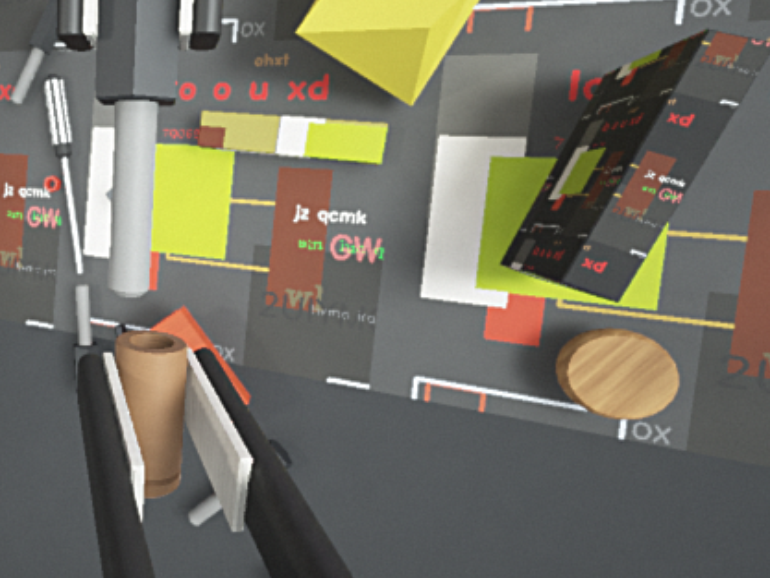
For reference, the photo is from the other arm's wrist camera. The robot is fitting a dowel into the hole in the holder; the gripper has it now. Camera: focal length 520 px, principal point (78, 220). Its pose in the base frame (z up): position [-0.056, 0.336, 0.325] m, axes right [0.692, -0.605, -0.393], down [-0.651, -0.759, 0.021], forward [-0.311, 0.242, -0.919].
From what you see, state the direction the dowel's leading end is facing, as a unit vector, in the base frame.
[-0.70, -0.71, -0.07]
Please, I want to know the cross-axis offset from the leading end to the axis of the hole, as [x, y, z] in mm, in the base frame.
[3.4, -3.0, -4.1]
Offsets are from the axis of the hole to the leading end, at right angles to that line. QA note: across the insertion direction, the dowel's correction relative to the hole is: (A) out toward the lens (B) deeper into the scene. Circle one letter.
B
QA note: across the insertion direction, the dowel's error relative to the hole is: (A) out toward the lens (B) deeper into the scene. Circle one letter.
A
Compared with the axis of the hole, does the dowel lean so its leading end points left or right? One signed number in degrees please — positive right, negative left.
0
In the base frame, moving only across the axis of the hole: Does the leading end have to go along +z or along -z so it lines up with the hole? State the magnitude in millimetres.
4.1 mm -z
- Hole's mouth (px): (151, 341)
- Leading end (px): (128, 293)
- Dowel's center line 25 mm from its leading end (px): (133, 174)
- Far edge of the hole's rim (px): (151, 333)
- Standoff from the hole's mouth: 10.9 mm
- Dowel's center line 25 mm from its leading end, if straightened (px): (133, 174)
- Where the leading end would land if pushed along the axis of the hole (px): (125, 343)
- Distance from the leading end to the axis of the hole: 6.1 mm
